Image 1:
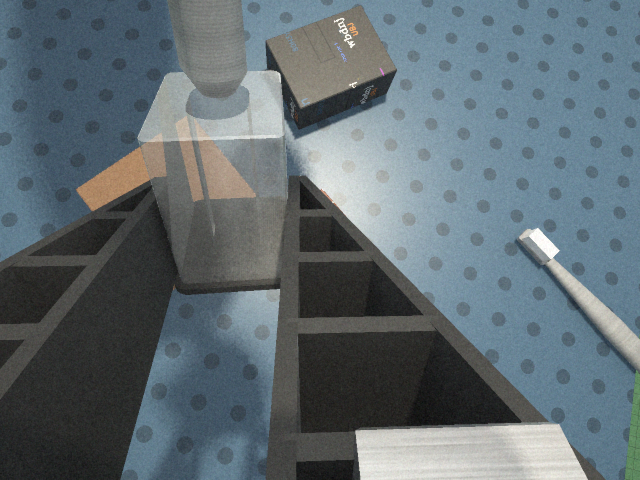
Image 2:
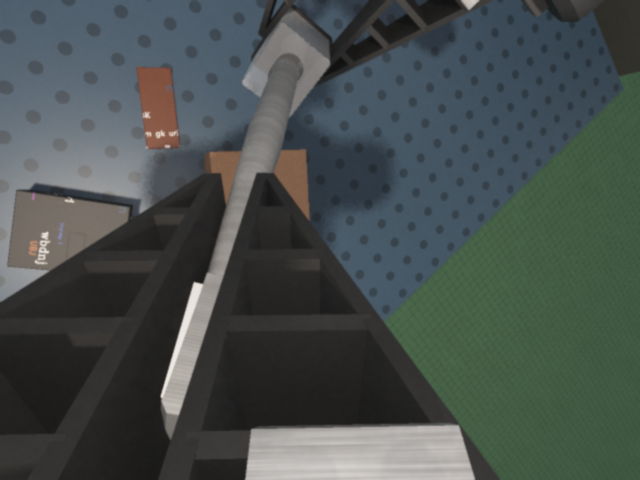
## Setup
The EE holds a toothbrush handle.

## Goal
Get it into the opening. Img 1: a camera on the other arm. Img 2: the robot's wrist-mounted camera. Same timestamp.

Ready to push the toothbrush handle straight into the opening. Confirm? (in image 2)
Not yet. Roll the toothbrush handle 23° clockwise, as seen from its tail end. Then guide it straight in.
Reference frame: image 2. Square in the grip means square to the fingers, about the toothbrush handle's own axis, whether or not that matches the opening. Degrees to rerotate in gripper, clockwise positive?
-15°
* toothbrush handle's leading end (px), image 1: (215, 88)
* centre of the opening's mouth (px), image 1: (218, 99)
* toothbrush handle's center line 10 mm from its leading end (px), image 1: (208, 32)
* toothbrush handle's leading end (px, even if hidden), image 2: (285, 75)
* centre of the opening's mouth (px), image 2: (285, 73)
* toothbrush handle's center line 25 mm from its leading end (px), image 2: (278, 98)
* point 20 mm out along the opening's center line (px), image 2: (281, 89)
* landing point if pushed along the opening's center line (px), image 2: (285, 74)
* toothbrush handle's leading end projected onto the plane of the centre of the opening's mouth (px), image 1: (217, 99)
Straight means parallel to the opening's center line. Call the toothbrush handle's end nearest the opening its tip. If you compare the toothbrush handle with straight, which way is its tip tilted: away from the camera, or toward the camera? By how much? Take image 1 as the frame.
Toward the camera, 2 degrees
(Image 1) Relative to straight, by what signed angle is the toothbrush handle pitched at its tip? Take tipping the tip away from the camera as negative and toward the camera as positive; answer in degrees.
+2°
